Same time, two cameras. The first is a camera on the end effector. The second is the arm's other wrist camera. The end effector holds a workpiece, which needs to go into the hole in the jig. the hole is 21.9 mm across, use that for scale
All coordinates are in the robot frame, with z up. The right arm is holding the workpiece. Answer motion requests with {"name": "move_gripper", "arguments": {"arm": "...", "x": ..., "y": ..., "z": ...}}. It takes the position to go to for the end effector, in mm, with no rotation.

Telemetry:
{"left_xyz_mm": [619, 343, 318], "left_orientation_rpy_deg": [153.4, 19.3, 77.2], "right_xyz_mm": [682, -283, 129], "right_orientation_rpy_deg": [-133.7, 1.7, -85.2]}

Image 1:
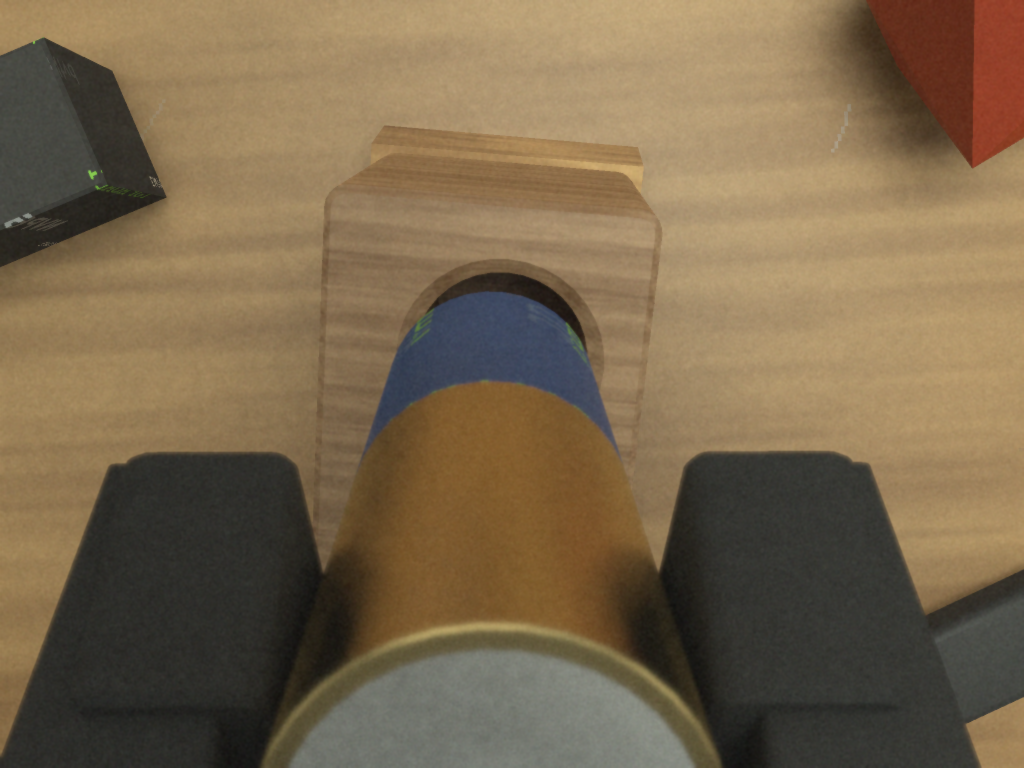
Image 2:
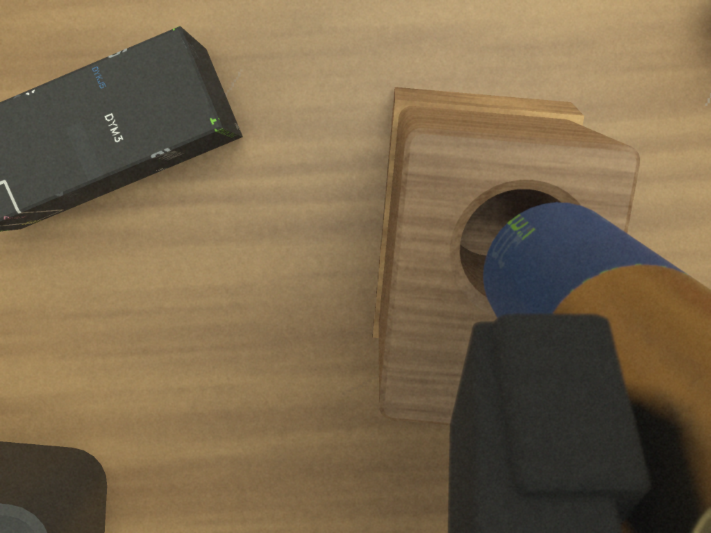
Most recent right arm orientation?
[-133.7, 1.7, -85.2]
